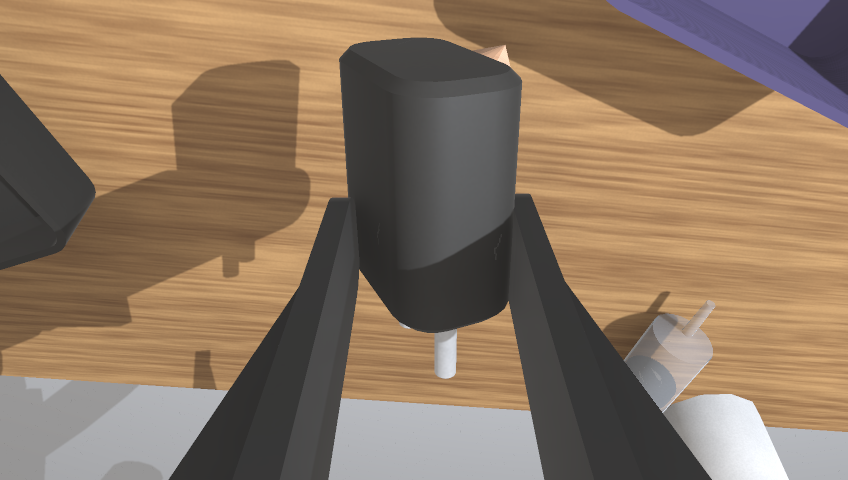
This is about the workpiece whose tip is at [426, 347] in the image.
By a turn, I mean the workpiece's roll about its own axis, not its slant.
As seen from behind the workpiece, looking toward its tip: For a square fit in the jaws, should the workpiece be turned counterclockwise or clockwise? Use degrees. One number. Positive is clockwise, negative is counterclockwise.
24
